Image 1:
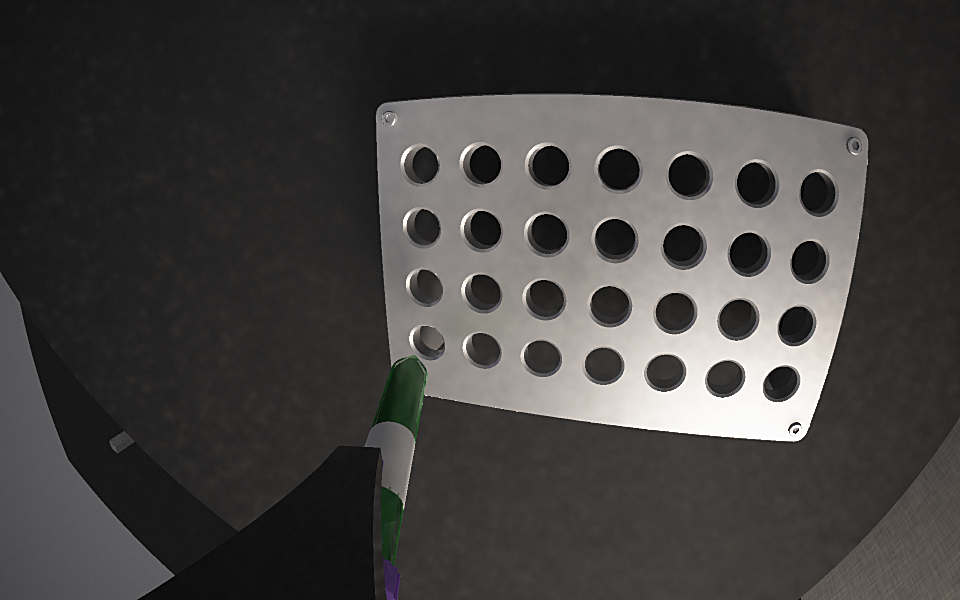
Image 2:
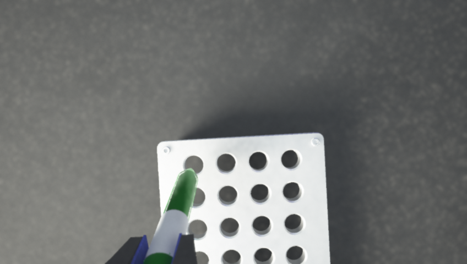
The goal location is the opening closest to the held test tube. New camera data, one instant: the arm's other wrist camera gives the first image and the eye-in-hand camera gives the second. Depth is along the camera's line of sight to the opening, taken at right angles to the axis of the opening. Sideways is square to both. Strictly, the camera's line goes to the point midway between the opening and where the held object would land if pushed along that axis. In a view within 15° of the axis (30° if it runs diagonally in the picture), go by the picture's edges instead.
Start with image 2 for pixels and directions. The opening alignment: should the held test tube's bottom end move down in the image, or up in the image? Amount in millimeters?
1 mm up
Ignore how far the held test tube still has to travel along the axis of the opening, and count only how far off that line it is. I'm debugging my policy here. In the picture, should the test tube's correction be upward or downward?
Upward
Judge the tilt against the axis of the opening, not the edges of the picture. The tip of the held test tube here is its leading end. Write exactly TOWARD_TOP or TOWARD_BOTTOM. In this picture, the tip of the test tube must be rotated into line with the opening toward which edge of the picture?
TOWARD_BOTTOM
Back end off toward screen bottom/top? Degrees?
Toward screen bottom, 19°
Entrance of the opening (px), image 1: (427, 342)
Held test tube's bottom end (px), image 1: (413, 358)
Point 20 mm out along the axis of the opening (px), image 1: (398, 369)
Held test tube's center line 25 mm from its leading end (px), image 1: (401, 403)
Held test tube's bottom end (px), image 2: (190, 170)
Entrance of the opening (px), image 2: (193, 165)
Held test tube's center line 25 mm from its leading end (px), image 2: (182, 197)
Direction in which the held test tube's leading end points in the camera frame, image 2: [-0.01, -0.34, 0.94]
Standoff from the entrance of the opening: 12 mm
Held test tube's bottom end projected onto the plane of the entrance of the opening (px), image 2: (194, 166)
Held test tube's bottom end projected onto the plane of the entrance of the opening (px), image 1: (429, 342)
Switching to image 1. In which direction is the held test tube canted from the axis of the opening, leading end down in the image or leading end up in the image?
Up
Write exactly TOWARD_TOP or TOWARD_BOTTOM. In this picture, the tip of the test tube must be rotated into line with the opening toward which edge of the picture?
TOWARD_BOTTOM
